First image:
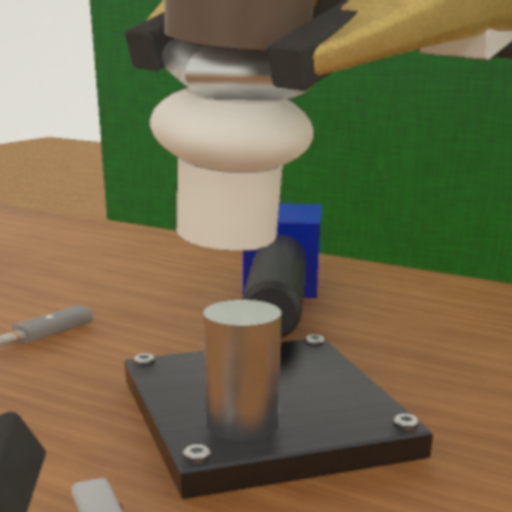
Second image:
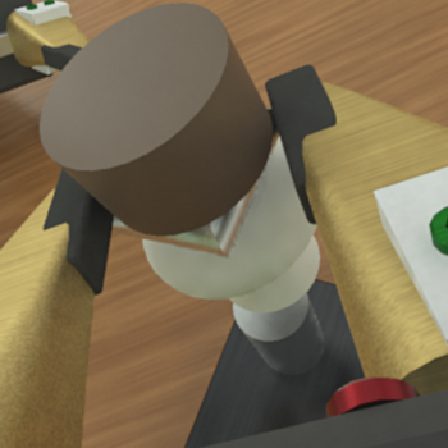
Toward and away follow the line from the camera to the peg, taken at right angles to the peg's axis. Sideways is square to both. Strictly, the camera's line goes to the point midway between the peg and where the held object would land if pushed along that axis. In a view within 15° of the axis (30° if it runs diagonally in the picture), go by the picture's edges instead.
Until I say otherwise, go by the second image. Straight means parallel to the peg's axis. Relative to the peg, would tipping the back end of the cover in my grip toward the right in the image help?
Yes
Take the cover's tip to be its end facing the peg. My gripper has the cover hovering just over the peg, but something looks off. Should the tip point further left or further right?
Further left.
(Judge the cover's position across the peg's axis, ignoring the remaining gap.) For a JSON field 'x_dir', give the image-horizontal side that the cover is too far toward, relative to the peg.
right
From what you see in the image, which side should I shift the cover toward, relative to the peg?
The left
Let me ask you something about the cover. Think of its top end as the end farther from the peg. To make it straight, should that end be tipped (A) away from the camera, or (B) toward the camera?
B
